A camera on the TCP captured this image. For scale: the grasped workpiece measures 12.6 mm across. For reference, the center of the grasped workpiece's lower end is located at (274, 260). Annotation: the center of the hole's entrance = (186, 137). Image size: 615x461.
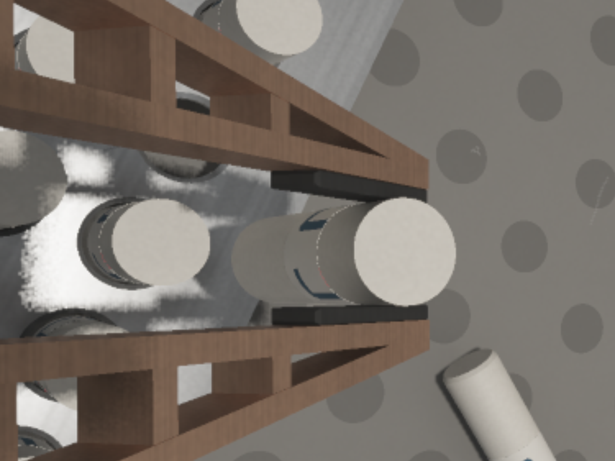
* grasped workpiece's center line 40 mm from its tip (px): (397, 252)
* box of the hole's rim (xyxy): [141, 97, 230, 177]
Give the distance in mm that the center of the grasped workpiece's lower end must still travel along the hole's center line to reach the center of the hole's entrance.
Unclear from nearly end-on: roughly 28 to 48 mm. A side view would help.
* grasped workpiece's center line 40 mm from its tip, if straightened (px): (377, 262)
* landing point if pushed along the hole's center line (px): (219, 259)
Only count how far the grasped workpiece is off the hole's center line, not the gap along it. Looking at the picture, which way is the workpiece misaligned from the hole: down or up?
Down
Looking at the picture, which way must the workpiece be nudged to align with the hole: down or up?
Up
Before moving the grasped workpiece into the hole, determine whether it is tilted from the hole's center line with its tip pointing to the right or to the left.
left
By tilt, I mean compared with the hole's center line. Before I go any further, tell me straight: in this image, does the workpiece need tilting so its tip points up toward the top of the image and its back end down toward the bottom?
Yes
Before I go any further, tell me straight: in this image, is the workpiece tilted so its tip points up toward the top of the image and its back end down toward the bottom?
No
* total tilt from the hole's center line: 4 degrees
